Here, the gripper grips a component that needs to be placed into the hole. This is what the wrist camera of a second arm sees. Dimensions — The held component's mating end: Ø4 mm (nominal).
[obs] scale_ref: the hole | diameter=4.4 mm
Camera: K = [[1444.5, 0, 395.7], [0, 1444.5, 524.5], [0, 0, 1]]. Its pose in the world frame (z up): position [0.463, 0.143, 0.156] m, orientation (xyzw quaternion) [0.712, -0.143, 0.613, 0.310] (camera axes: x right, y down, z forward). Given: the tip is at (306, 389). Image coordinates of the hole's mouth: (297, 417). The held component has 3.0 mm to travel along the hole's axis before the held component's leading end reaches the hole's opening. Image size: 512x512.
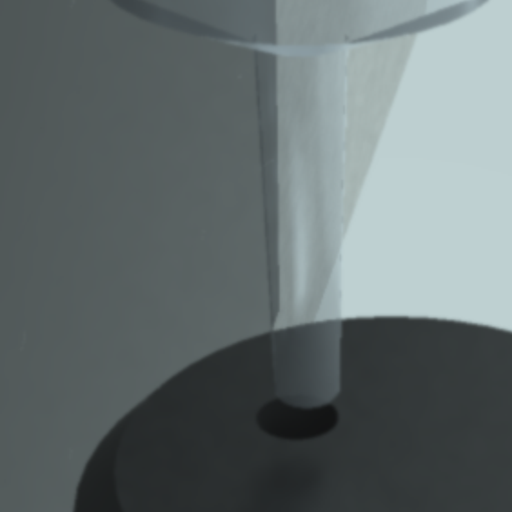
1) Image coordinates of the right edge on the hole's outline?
(338, 416)

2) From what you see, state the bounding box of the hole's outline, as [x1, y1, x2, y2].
[256, 395, 338, 439]

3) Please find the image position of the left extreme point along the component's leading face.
(275, 389)

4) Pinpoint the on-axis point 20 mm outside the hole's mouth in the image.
(286, 41)

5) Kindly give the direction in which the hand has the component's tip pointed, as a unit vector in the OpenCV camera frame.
[-0.02, 0.77, 0.64]

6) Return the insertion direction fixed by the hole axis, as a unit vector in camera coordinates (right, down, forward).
[-0.02, 0.80, 0.60]

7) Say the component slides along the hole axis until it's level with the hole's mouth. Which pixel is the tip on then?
(308, 438)

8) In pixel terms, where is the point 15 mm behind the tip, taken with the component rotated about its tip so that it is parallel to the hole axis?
(300, 101)

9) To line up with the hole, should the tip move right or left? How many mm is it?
left, 1 mm

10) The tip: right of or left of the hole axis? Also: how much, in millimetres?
right, 1 mm

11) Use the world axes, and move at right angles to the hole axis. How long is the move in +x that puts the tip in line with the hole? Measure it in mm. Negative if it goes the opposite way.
+2

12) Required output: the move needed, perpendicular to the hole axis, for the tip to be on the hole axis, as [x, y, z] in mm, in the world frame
[1.8, -0.2, -1.0]

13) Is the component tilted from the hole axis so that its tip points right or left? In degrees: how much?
left, 0.2 deg

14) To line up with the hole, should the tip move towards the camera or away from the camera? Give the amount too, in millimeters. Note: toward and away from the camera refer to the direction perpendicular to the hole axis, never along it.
away, 2 mm

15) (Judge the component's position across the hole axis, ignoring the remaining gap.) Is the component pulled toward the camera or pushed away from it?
pulled

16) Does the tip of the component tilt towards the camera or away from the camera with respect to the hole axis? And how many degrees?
away, 3.1 deg

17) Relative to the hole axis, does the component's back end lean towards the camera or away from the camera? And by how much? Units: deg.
towards, 3.1 deg

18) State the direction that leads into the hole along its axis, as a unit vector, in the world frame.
[0.00, -0.99, 0.16]

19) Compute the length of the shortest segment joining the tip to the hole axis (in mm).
2 mm
